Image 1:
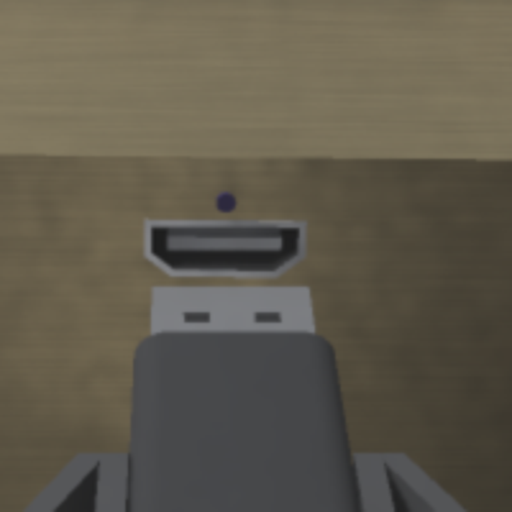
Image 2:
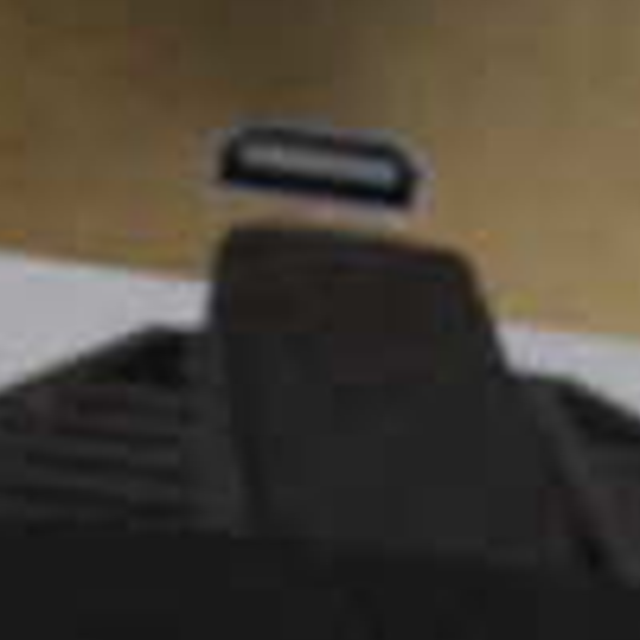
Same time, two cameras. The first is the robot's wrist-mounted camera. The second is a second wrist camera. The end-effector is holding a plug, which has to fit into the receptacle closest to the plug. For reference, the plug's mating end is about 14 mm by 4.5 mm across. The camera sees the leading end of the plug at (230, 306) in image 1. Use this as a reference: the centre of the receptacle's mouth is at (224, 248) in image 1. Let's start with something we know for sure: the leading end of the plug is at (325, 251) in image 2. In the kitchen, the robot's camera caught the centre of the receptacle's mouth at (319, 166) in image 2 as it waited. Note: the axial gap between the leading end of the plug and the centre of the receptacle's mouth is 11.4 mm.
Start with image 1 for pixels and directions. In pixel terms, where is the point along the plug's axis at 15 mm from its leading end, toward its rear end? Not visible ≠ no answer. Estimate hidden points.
(237, 432)

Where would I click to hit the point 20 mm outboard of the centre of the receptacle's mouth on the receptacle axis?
(232, 396)

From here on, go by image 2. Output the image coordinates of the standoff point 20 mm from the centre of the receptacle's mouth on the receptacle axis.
(343, 271)

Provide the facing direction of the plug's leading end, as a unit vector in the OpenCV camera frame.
[0.00, -0.42, 0.91]

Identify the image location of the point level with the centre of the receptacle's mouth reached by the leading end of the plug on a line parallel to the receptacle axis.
(313, 193)

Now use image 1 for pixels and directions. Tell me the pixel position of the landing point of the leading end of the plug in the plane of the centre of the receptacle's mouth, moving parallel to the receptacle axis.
(225, 230)

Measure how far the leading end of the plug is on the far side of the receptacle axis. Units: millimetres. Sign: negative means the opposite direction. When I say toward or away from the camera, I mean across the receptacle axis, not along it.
-2.1

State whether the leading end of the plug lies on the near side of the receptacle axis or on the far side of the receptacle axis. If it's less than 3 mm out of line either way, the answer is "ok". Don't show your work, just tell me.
ok

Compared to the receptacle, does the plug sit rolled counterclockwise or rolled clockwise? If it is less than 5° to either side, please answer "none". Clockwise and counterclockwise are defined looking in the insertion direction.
none

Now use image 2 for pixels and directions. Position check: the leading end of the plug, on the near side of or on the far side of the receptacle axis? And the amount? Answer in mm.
1.9 mm to the far side
